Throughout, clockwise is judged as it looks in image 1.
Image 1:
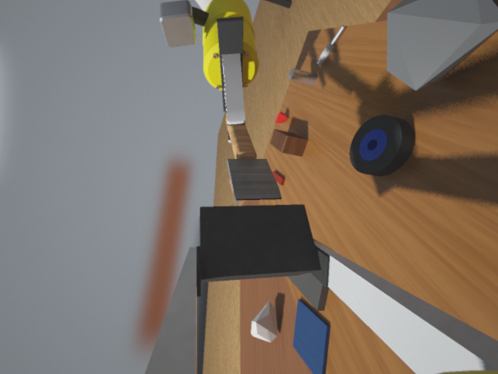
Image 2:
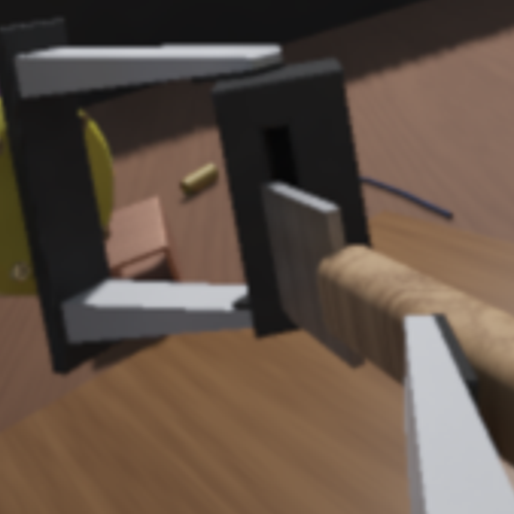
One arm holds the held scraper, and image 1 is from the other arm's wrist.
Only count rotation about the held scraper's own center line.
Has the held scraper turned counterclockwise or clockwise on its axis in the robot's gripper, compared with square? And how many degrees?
clockwise, 10 degrees
